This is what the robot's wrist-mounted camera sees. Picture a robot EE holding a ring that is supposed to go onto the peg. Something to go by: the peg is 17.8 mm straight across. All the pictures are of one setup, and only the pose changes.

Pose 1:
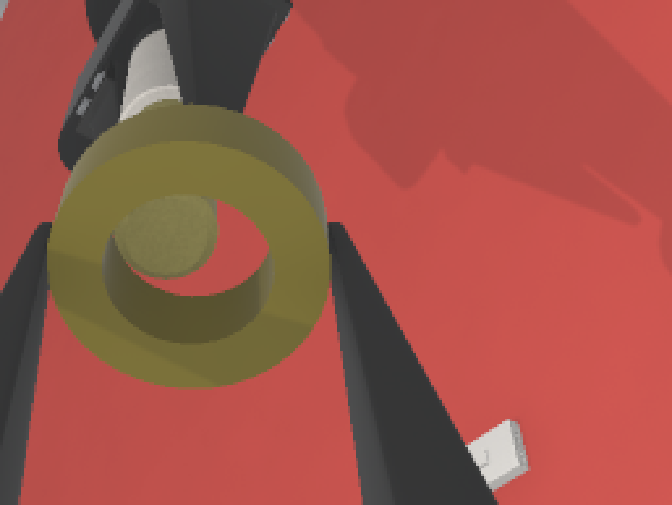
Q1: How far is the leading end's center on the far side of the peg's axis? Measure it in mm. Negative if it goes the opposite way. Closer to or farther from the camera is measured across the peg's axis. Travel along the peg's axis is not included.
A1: -3.8
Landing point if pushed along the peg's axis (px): (192, 216)

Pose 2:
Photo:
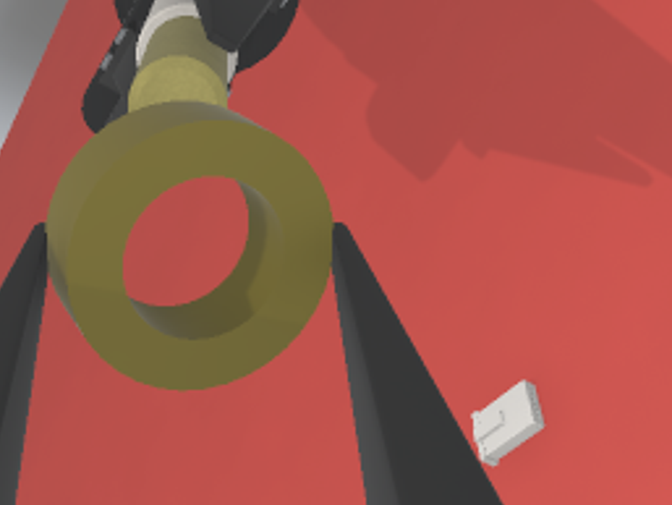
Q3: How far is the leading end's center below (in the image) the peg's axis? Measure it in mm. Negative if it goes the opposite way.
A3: 16.0
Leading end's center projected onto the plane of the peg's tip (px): (179, 194)

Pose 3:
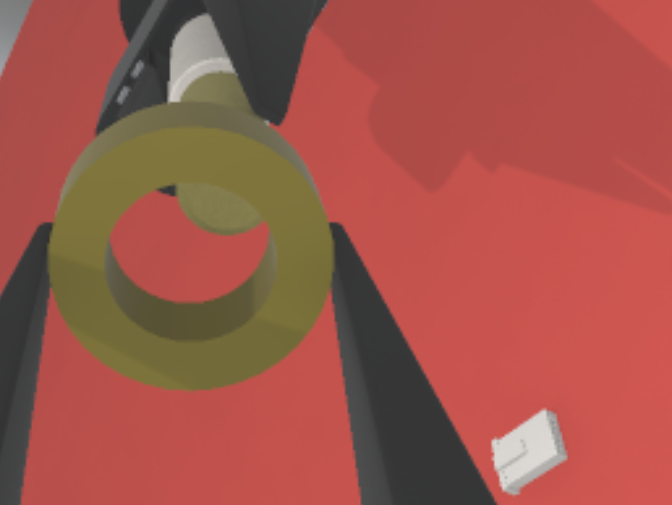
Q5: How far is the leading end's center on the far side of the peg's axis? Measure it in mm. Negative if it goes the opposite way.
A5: 3.0
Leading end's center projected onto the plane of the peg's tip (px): (189, 209)

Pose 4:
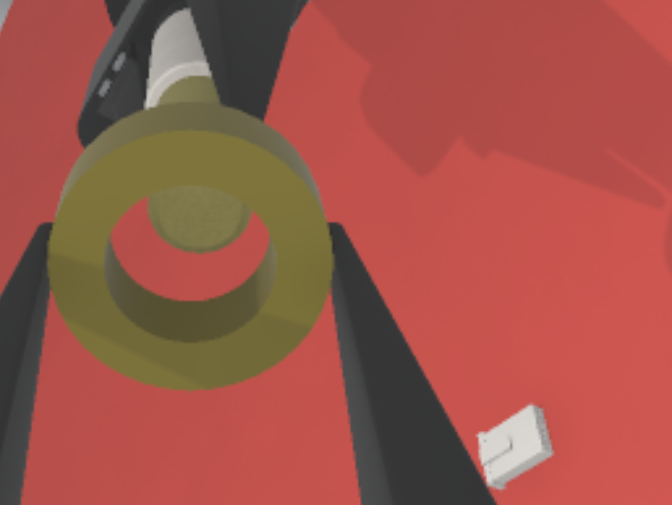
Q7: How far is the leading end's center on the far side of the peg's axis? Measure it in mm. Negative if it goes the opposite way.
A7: 1.8
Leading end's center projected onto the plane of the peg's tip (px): (190, 219)

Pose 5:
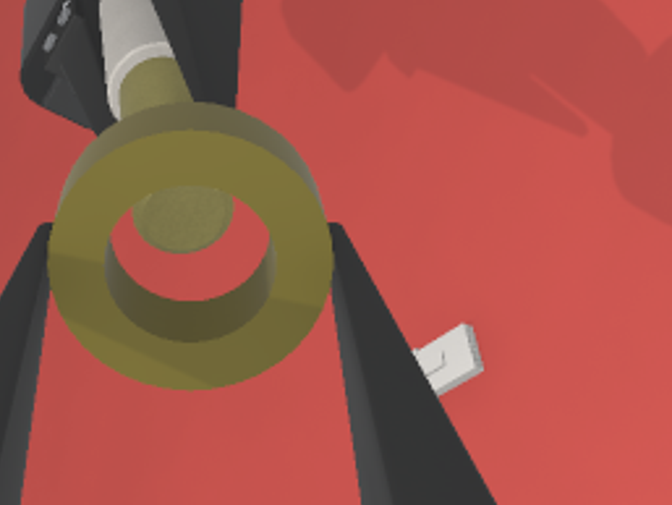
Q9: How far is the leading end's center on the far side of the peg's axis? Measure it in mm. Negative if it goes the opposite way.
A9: -3.0
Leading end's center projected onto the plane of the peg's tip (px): (184, 199)
